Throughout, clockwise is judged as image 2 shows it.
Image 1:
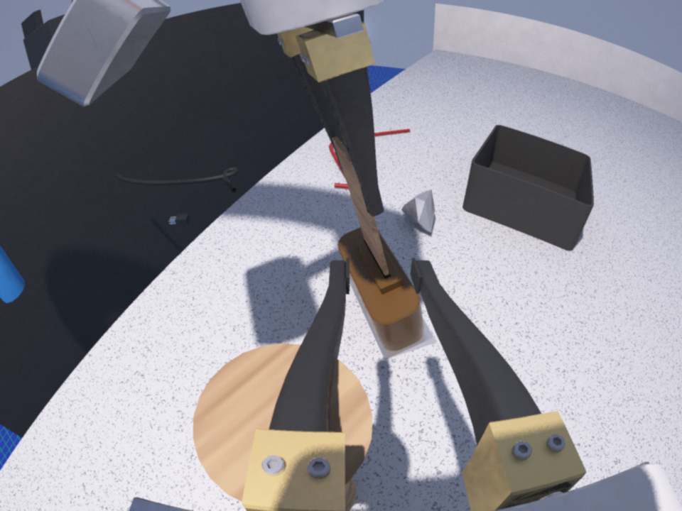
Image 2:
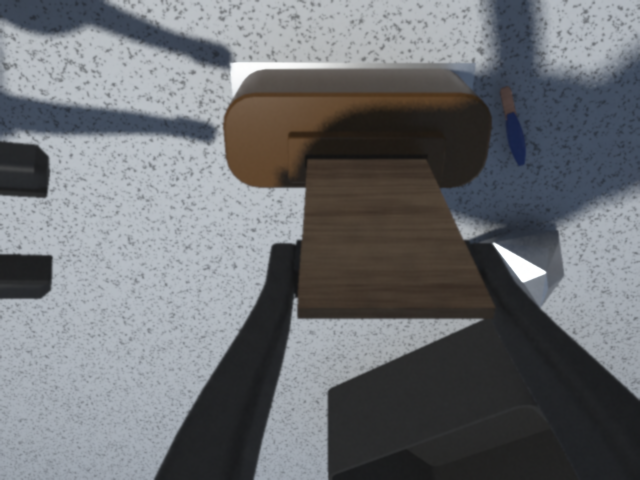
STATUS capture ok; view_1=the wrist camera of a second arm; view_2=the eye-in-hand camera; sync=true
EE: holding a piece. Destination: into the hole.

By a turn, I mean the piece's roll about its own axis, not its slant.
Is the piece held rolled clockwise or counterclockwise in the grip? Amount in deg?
0°
